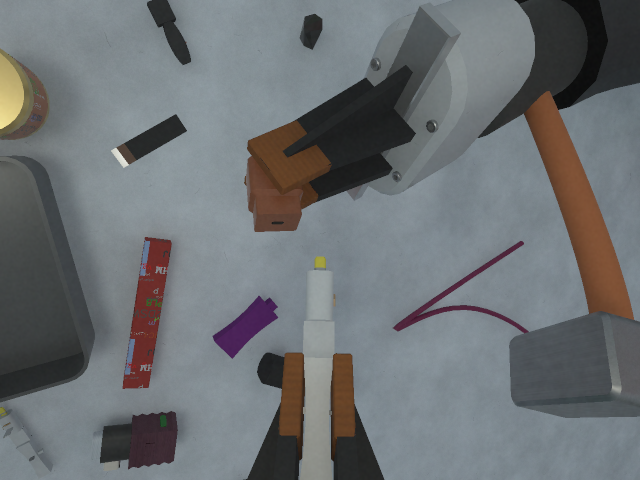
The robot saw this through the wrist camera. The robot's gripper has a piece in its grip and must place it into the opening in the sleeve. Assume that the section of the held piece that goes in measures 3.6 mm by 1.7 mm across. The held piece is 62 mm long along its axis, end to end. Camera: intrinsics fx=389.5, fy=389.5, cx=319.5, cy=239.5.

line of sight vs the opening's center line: 63.5°
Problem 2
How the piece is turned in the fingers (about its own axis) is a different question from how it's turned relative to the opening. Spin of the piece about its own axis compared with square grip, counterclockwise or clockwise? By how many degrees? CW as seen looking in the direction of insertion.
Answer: Hard to tell from this view: probably between 30.0° clockwise and 11.0° counterclockwise. A closer look or another angle would help.
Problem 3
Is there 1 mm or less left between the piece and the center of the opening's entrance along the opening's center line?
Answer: no
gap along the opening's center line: 17 mm
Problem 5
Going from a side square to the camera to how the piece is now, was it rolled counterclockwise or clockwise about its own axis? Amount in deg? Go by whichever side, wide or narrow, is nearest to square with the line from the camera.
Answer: Can't tell exactly from this view: somewhere between 19.0° clockwise and 22.0° counterclockwise. I'd look again from closer, or from another side.
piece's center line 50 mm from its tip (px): (317, 433)
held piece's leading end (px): (320, 257)
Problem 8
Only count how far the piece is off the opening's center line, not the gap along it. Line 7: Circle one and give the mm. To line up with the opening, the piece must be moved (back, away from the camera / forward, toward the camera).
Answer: Back, away from the camera, 6 mm
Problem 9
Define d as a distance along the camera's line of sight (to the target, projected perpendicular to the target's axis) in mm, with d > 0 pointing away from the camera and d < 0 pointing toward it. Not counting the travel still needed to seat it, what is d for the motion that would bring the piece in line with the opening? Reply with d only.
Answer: 6
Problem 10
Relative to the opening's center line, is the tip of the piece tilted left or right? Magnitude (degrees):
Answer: right, 9.1°
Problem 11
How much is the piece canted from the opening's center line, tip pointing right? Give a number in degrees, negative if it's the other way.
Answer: 9.1
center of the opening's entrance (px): (277, 223)
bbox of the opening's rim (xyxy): [271, 221, 283, 224]
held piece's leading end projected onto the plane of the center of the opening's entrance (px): (313, 210)
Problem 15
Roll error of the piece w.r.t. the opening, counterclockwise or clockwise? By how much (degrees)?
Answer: Hard to tell from this view: somewhere between 13.0° clockwise and 28.0° counterclockwise. A closer look or another angle would help.
